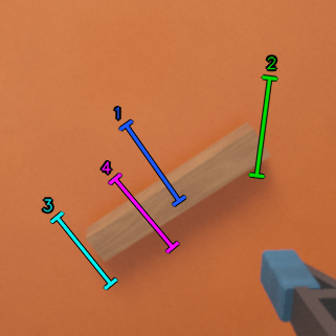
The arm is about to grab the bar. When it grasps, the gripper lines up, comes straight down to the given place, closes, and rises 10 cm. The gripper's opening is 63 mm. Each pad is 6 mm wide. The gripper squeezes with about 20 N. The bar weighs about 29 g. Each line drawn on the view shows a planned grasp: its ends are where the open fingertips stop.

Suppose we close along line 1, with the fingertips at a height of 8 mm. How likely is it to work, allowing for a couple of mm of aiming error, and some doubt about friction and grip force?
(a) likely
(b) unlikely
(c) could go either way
b
